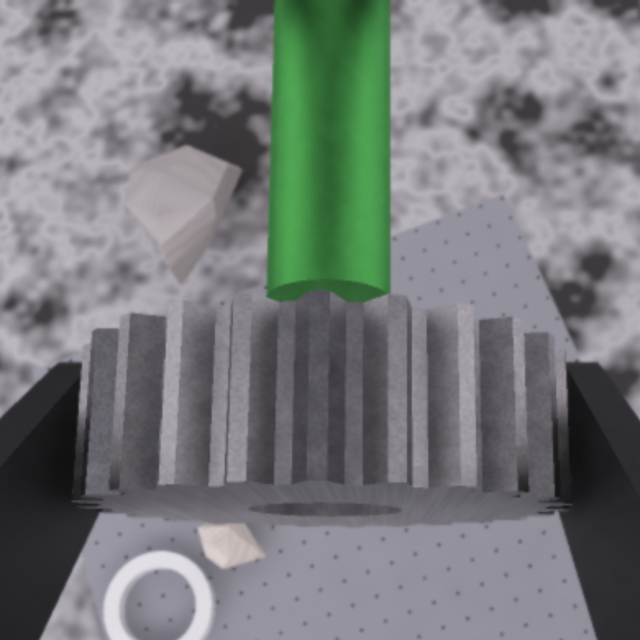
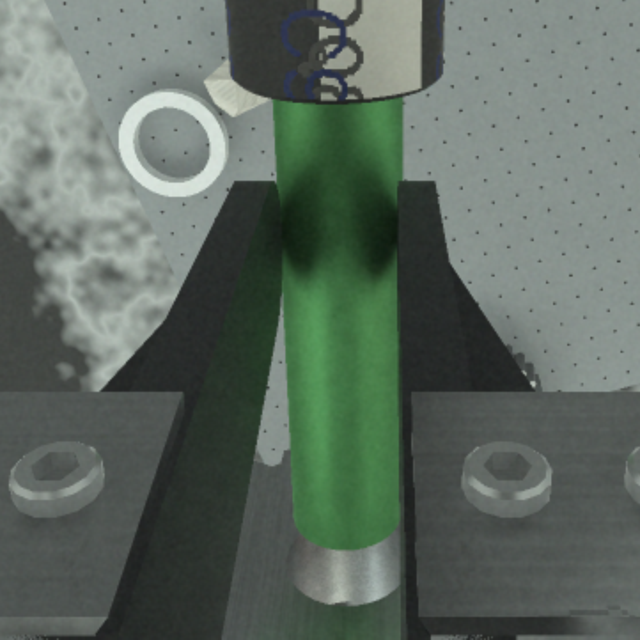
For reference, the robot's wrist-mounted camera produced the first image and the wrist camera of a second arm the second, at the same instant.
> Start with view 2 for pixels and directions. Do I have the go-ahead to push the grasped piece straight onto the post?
Yes. It's lined up and straight, so push it straight on.
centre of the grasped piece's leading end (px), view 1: [327, 367]
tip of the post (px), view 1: [328, 300]
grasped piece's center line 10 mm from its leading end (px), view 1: [326, 463]
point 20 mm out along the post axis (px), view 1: [326, 490]
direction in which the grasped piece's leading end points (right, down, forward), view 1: [0.00, -0.98, 0.21]
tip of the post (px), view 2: [347, 512]
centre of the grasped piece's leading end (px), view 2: [348, 558]
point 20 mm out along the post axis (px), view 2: [350, 634]
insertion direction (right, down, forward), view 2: [0.00, -0.92, -0.40]
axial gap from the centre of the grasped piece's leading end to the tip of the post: 7.3 mm
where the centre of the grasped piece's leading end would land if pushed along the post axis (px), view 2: [347, 512]
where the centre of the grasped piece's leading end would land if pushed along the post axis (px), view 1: [328, 300]
